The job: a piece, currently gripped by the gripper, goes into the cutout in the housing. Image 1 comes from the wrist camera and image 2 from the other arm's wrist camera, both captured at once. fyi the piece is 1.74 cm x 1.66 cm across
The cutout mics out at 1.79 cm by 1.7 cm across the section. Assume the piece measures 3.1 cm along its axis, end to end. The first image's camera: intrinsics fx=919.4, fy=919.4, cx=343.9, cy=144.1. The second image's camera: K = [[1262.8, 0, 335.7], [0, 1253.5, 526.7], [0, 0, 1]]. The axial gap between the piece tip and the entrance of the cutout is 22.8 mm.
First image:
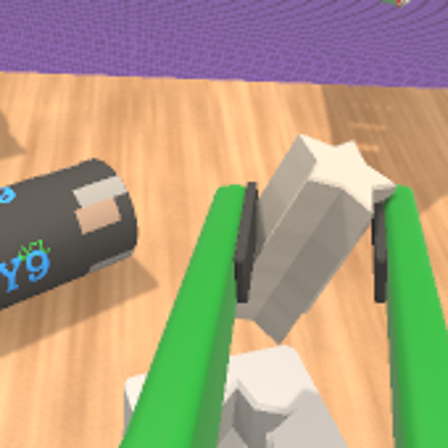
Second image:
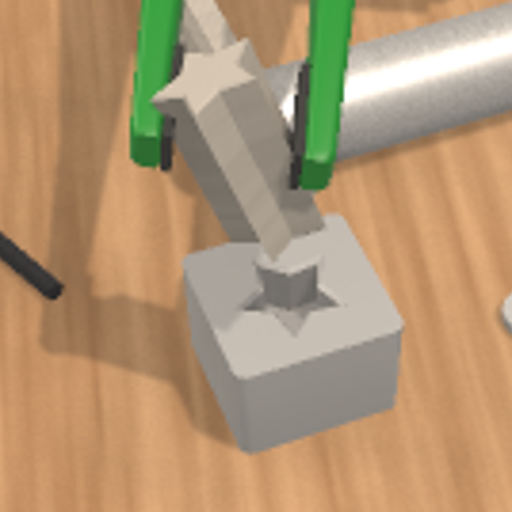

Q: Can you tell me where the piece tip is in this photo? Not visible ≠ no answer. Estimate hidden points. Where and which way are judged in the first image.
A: (257, 302)

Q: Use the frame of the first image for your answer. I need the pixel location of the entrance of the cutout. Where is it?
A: (237, 423)

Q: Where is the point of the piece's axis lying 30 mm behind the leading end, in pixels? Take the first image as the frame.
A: (343, 174)

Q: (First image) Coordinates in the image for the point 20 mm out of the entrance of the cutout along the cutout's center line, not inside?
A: (248, 338)

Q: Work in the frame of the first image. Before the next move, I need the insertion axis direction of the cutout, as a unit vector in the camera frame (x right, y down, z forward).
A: [-0.14, 0.85, 0.50]

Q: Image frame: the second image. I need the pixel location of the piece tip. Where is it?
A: (282, 225)

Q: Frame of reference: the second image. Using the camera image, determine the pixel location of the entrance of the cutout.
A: (290, 292)

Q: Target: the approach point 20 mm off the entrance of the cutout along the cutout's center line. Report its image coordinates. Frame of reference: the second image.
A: (289, 214)

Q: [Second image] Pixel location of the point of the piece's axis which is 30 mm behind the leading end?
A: (209, 81)

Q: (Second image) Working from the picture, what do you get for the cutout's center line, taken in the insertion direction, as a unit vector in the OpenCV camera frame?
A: [-0.02, 0.52, 0.86]

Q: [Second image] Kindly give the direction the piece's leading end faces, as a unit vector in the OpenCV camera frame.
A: [0.33, 0.54, 0.78]

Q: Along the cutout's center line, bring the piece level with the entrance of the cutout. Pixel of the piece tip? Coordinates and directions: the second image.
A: (285, 315)

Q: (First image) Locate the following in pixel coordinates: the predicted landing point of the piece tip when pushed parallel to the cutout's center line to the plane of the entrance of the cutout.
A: (245, 400)

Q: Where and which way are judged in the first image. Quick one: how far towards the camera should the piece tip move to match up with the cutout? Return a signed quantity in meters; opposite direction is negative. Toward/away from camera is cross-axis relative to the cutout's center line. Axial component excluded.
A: 0.0056

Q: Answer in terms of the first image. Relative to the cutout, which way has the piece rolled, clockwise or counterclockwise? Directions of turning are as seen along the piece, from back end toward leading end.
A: clockwise

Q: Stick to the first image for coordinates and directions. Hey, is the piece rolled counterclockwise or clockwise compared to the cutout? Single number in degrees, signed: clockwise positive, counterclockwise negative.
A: 13

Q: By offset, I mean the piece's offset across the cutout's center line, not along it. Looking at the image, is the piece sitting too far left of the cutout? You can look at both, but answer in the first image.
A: No

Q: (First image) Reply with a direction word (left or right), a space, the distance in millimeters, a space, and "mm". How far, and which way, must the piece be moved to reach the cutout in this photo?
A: left 0.8 mm

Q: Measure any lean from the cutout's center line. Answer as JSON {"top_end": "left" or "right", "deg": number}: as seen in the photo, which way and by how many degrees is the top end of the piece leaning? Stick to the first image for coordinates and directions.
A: {"top_end": "right", "deg": 20}
